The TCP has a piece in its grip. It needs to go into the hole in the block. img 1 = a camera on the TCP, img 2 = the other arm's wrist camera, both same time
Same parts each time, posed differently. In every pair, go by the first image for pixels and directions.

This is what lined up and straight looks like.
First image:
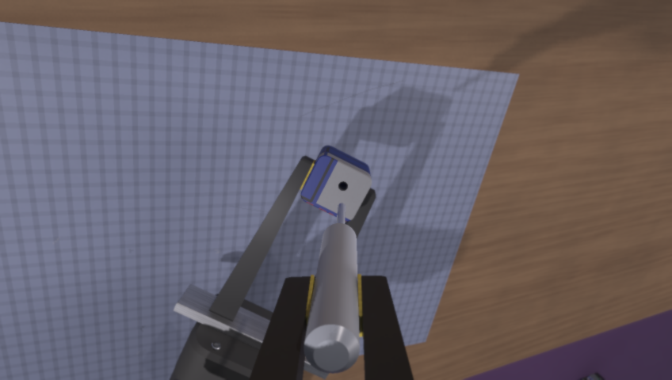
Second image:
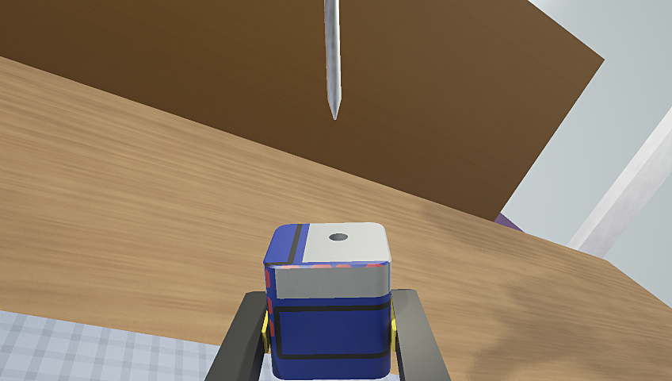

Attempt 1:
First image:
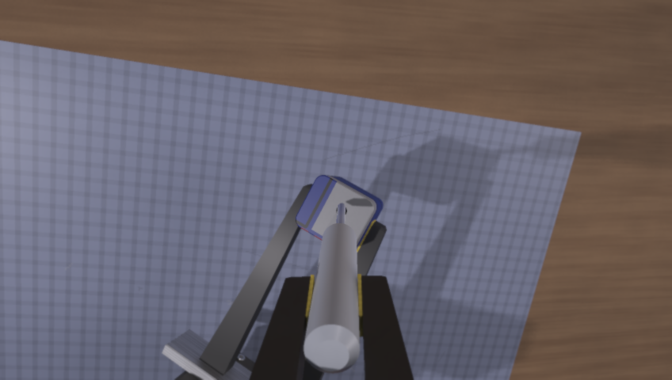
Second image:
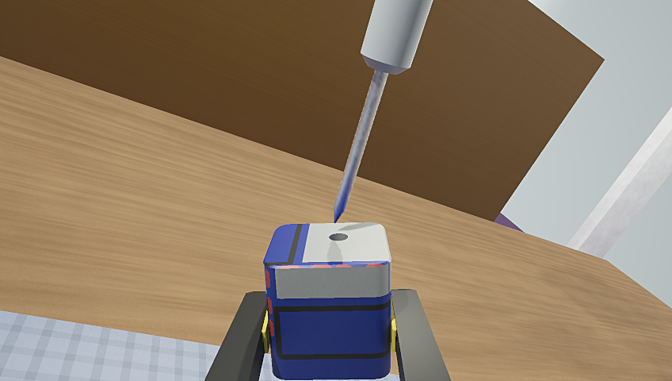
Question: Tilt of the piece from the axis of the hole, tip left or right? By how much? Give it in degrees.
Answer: 11° left
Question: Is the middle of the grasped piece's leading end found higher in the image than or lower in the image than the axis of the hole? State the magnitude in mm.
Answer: 3 mm higher
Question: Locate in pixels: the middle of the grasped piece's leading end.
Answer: (341, 203)

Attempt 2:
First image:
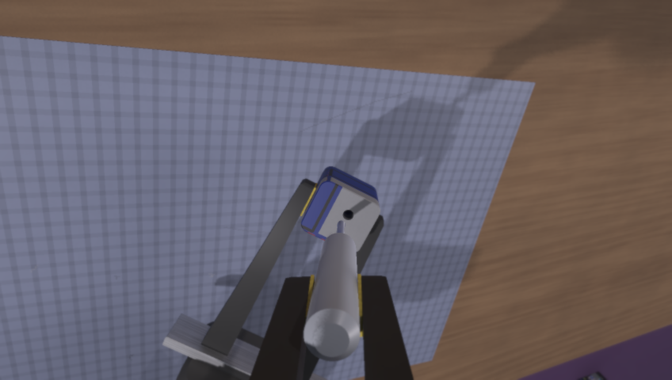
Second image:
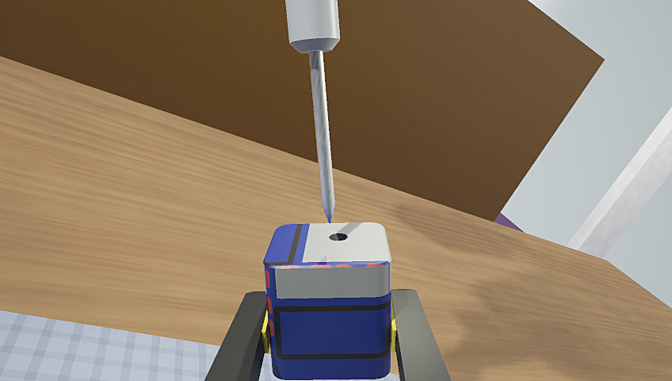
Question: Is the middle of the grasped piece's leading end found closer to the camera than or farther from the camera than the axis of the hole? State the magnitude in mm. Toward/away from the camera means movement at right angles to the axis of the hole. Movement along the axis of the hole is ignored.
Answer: 1 mm farther
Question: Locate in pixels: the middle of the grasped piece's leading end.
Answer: (341, 221)
